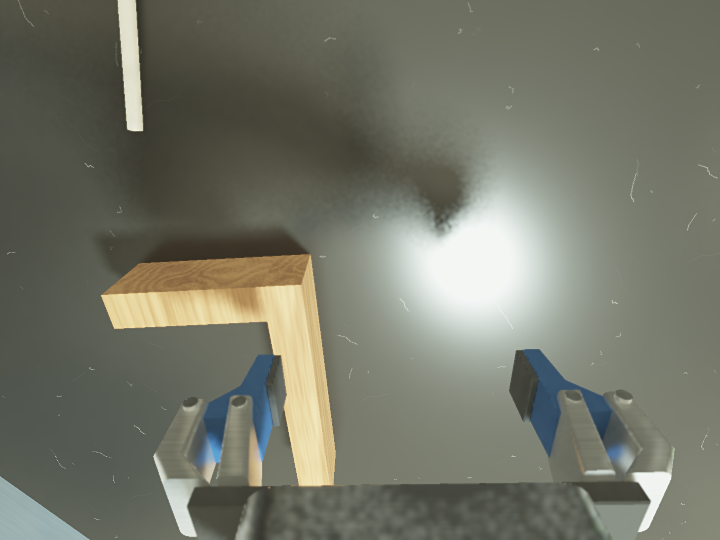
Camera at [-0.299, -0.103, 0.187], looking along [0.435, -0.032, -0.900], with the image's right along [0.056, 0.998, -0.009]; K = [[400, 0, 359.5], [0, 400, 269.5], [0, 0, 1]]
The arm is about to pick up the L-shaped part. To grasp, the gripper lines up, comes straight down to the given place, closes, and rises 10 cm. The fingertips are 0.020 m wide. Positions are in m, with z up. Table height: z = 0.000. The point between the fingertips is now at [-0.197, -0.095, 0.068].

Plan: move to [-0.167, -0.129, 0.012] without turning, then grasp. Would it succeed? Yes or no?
Yes
